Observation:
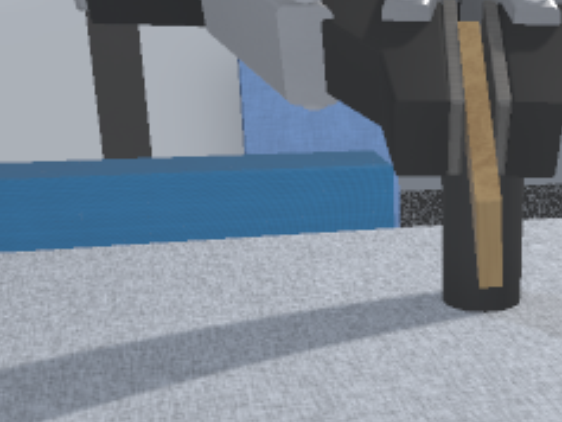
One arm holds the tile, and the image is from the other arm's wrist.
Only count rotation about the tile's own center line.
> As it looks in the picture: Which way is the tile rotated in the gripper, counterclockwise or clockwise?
Counterclockwise

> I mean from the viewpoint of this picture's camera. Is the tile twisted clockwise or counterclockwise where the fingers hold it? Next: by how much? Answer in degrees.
Counterclockwise, 5°
